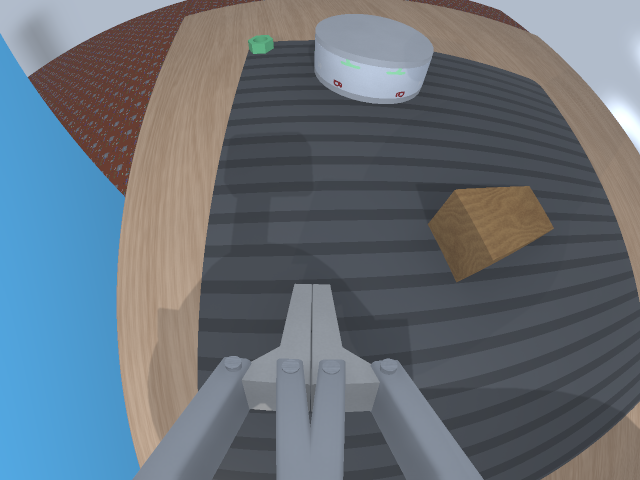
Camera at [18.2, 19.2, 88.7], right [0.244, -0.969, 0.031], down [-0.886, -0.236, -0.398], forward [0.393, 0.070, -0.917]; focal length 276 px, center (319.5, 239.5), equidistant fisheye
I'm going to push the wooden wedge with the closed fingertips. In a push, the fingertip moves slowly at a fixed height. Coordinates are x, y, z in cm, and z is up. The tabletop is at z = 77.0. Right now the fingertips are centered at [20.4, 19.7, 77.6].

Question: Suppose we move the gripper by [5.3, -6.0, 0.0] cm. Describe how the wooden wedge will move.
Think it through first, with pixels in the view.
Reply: The push goes from [312, 298] to [454, 221].
In the view, it goes mostly right.
The center of mass is at [496, 224]. Projected to the push's height, it's at [492, 228].
The push's line passes above the center of mass.
Pushing right, above the center of mass, turns it clockwise.
Answer: It slides, and turns clockwise by about 10° (seen from above).

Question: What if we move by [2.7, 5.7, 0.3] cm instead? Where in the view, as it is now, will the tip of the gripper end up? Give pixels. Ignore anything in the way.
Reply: [211, 209]

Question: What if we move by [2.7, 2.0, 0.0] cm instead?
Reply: [284, 229]

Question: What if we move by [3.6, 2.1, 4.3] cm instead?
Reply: [278, 147]
